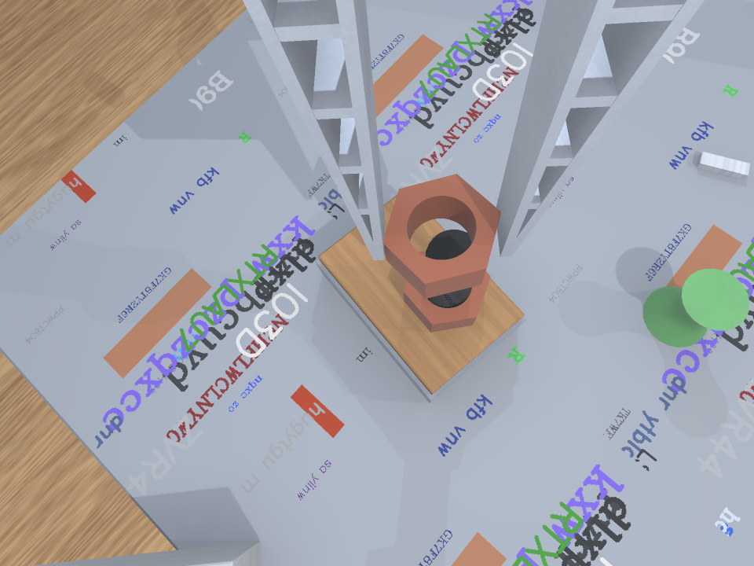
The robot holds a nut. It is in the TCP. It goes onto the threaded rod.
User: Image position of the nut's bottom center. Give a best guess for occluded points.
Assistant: [440, 247]
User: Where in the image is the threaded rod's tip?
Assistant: [454, 254]
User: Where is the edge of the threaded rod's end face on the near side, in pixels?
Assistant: [449, 278]
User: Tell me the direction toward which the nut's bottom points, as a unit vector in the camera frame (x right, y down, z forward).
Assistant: [0.10, 0.28, 0.96]
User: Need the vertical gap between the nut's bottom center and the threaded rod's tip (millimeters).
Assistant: 7.3
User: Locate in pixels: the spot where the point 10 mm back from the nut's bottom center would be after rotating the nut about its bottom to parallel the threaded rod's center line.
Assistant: [442, 236]
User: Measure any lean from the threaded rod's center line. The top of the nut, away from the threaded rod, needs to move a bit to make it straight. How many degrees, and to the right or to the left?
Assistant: 2° to the right
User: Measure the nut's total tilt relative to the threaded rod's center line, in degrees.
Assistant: 2
